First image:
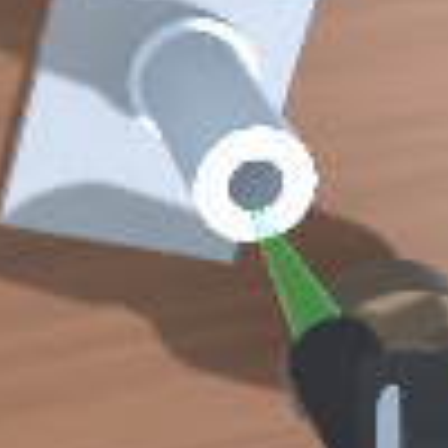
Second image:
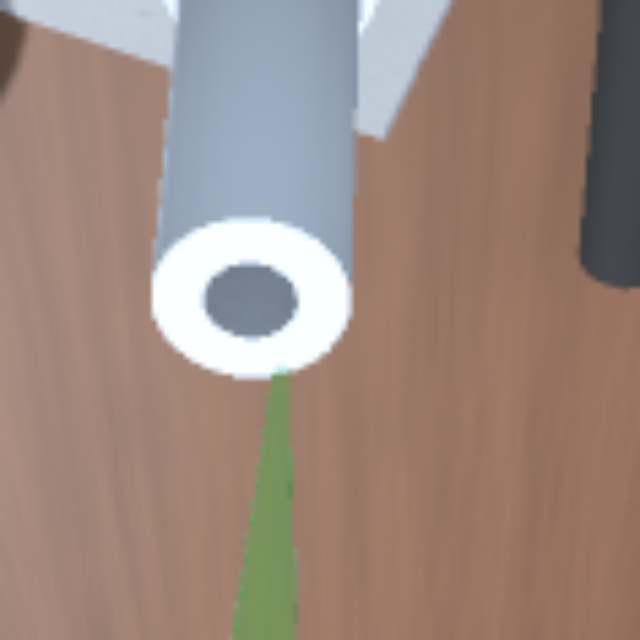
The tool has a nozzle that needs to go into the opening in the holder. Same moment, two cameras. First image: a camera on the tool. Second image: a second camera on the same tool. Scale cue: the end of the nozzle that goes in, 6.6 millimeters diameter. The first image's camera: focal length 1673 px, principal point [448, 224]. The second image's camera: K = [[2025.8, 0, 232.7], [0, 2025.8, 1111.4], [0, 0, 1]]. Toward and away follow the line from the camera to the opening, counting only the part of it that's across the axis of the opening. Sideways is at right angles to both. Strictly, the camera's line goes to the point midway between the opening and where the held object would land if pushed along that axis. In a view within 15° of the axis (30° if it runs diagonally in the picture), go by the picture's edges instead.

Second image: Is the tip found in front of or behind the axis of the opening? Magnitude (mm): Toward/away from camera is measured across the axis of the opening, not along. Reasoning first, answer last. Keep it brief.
The second image: tip at [281, 372], opening at [250, 301]
The first image: tip at [250, 201], opening at [255, 185]
Let g be the gap along the axis, d the offset away from the second image's camera, and s the offset to the right in the second image
s ≈ 2.8 mm
In the second image it looks 5.1 mm out along the axis: 0.68 g + 0.74 d - 0.01 s = 5.1
In the first image it looks -1.7 mm across the axis (right is positive): 0.89 d + 0.46 s = -1.7
Solving: g = 11.2 mm, d = -3.4 mm
So: In front, 3.4 mm
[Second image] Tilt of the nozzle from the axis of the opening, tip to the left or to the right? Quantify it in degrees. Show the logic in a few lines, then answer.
Tip at [281, 372]
20 mm back along its center line: [269, 564]
If it were straight, that would be at [271, 566]
The difference has a component of 2.5 px to the left
At about 13.1 px/mm, that's 2.5 / 13.1 = 0.2 mm
Its rear end leans asin(0.2 / 20) = 1° that way, so its tip points to the right
So: Right, 1°
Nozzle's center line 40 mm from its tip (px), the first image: [330, 349]
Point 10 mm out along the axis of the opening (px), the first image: [273, 214]
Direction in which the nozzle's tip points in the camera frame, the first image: [-0.32, -0.42, 0.85]
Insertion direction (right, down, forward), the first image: [-0.33, -0.41, 0.85]
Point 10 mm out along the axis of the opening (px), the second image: [245, 389]
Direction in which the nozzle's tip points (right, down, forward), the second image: [0.06, -0.90, 0.44]
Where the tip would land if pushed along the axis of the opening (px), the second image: [286, 271]
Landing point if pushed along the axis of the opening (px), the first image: [231, 168]
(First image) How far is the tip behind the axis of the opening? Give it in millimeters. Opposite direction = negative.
-4.1
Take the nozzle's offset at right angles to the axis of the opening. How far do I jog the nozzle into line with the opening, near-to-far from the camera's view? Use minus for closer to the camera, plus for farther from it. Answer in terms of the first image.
+4.1 mm
